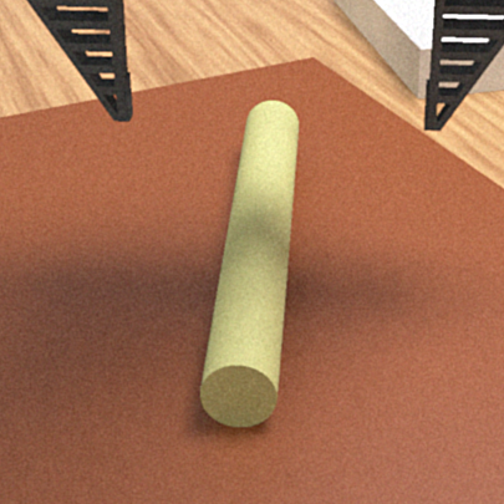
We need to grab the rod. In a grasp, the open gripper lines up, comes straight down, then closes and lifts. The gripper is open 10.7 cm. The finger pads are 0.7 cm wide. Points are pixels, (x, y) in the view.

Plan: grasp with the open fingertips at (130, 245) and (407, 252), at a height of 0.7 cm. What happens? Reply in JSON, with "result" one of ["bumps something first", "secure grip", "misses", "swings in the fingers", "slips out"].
{"result": "secure grip"}
